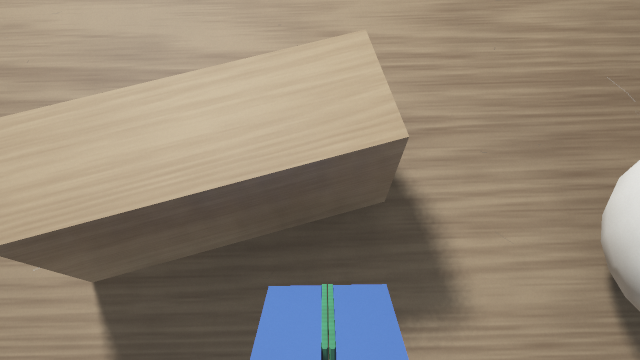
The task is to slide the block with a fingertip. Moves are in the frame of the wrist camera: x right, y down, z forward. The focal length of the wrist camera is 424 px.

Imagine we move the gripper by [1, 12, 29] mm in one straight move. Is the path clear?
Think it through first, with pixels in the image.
Path of the gripper's tip: [327, 315] to [328, 322]
Height above the table: 44 mm to 13 mm
Nothing is in the way.
Answer: Yes
